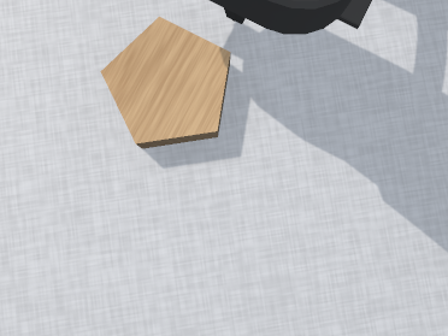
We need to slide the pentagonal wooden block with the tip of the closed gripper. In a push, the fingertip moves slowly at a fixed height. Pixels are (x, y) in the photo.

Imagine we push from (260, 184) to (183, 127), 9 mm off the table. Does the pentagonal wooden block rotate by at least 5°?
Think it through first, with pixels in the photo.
In the photo, it goes mostly left.
The center of mass is at (170, 87).
The push's line passes below the center of mass.
Pushing left, below the center of mass, turns it clockwise.
Answer: Yes
